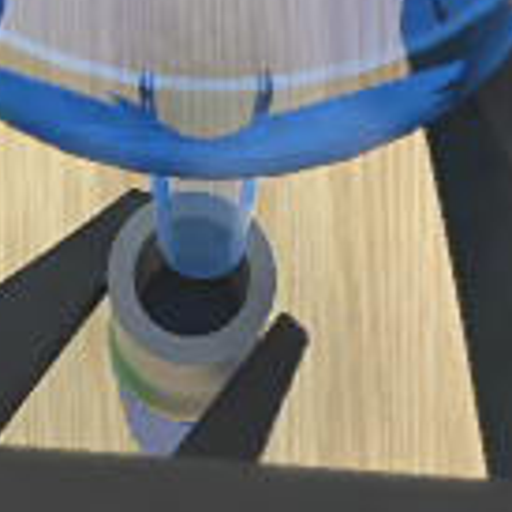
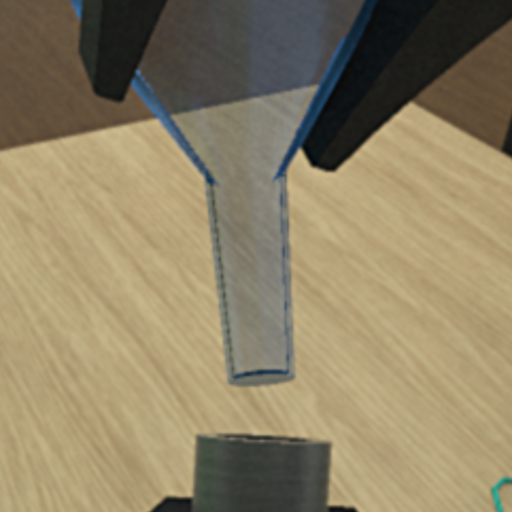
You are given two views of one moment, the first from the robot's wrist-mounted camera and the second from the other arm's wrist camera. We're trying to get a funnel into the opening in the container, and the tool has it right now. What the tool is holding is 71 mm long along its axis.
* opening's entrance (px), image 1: (191, 275)
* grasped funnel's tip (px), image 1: (202, 236)
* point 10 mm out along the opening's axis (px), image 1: (193, 254)
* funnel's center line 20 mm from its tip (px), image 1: (204, 147)
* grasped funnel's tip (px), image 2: (261, 380)
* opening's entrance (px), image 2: (263, 437)
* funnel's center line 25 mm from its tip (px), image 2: (248, 214)
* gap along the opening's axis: 8.2 mm
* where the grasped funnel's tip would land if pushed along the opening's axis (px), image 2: (258, 436)
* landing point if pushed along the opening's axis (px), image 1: (200, 253)

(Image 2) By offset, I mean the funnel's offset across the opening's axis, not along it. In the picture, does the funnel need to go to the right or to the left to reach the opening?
It needs to go to the right.

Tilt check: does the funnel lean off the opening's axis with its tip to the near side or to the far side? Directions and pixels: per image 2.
near side

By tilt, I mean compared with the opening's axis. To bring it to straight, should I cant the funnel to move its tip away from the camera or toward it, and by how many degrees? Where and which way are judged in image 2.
Tip away from the camera, 8°

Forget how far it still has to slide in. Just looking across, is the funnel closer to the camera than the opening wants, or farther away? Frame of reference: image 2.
farther away

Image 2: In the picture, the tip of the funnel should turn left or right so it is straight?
left
